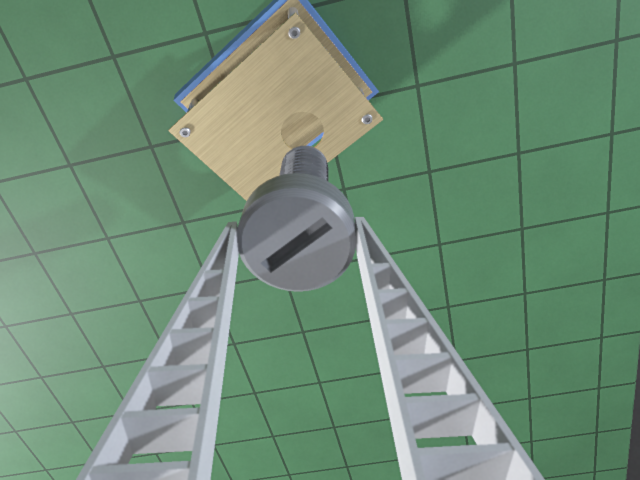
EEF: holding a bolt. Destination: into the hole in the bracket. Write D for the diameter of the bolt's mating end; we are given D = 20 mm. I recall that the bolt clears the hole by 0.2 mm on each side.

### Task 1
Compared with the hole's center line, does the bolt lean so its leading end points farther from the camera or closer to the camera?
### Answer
farther

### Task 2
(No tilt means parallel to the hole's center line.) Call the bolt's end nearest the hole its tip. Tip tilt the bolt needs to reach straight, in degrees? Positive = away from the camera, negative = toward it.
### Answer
-6°

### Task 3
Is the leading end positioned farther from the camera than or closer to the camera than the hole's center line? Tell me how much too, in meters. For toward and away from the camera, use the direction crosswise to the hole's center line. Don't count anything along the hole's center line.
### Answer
0.0001 m closer

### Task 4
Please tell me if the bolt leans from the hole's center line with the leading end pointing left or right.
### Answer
right

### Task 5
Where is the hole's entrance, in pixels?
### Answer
[302, 132]

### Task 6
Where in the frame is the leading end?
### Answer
[305, 166]

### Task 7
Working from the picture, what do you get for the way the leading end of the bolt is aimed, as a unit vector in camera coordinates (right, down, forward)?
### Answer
[0.02, -0.50, 0.86]

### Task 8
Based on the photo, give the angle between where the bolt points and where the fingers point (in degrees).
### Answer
5

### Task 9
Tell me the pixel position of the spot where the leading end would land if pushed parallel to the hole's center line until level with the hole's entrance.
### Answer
[302, 132]

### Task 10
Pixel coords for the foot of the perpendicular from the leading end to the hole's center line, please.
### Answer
[305, 166]
